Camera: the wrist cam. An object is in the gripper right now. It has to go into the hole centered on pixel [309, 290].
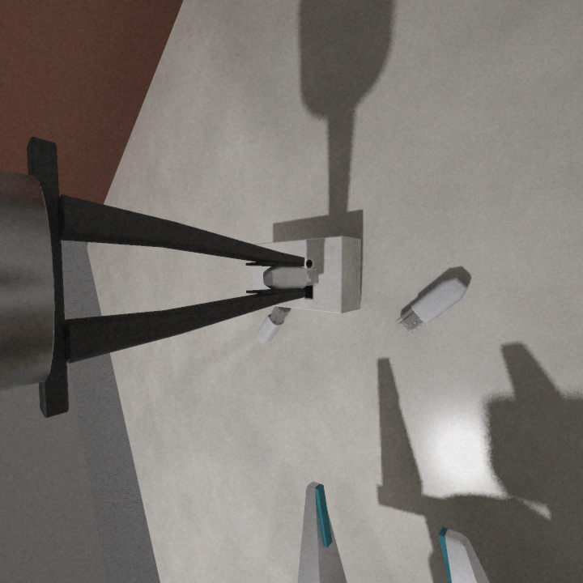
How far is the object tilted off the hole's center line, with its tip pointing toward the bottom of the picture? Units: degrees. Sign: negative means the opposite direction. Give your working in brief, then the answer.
Tip at (313, 276)
30 mm back along its center line: (284, 277)
If it were straight, that would be at (285, 278)
The difference has a component of 0.4 px toward the top of the picture
At about 1.59 px/mm, that's 0.4 / 1.59 = 0.3 mm
Its tail end leans asin(0.3 / 30) = 1° that way, so its tip points toward the bottom of the picture
Answer: 1
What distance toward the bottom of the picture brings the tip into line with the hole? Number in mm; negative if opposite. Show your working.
Tip at (313, 276), hole at (309, 290)
Gap along the axis ≈ 1.4 mm
Pushed straight in, it lands at (314, 276)
Its miss has a component of 13.1 px toward the top of the picture
Scale that way ≈ 1.38 px/mm
Offset = 13.1 / 1.38 = 9.5 mm
Answer: 9.5
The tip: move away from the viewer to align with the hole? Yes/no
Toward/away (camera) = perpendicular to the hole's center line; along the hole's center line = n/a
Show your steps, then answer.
Tip at (313, 276), hole at (309, 290)
Gap along the axis ≈ 1.4 mm
Pushed straight in, it lands at (314, 276)
Its miss has a component of 6.3 px toward the viewer
Scale that way ≈ 1.11 px/mm
Offset = 6.3 / 1.11 = 5.7 mm
Answer: Yes
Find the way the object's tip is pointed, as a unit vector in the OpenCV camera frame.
[0.65, -0.05, 0.76]
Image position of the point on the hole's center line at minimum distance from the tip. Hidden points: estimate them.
(307, 290)
